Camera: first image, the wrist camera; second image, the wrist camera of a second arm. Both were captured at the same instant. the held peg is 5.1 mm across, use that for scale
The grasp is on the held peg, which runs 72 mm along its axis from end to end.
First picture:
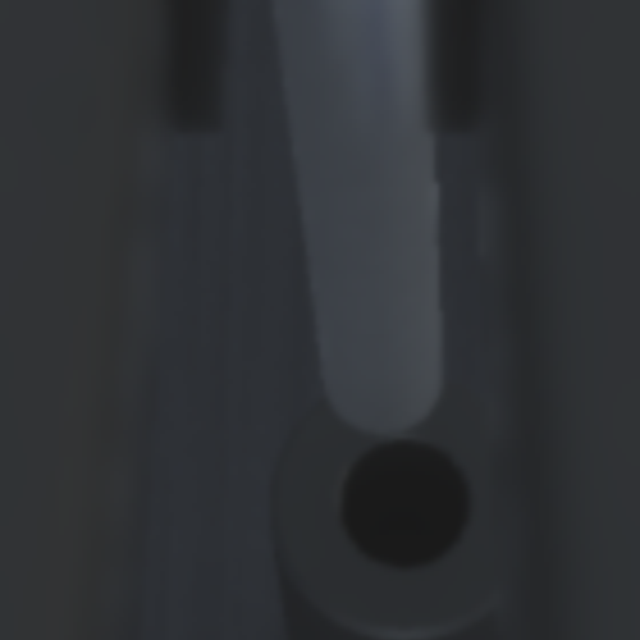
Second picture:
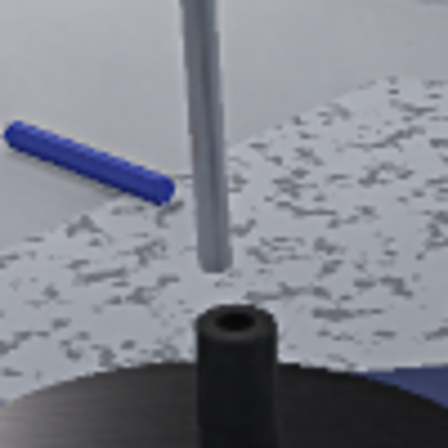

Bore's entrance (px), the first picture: (403, 501)
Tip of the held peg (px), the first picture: (383, 376)
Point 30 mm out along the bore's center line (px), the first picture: (401, 294)
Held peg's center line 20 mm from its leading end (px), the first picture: (368, 204)
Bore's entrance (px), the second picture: (235, 321)
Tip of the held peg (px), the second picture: (215, 265)
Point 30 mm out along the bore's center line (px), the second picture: (230, 137)
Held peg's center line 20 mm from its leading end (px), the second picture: (207, 142)
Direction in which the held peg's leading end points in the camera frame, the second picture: [0.10, 0.91, 0.41]
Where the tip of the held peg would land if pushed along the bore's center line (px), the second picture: (217, 325)
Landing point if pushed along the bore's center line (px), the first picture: (384, 440)
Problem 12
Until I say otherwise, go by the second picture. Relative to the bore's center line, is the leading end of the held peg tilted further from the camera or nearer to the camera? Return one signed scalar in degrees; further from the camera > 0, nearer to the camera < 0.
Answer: 1
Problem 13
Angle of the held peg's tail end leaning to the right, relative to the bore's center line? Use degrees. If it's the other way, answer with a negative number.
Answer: -2
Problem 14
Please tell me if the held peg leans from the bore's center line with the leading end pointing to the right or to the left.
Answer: Right
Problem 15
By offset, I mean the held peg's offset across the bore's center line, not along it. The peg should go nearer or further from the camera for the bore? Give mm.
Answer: Further, 1.2 mm.
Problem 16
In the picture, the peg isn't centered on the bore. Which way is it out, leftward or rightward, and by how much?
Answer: Leftward, 2.7 mm
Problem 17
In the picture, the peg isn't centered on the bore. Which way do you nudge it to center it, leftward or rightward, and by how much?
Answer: Rightward, 2.7 mm
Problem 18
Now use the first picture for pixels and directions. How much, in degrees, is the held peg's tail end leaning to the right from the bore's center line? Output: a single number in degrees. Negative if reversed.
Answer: -1
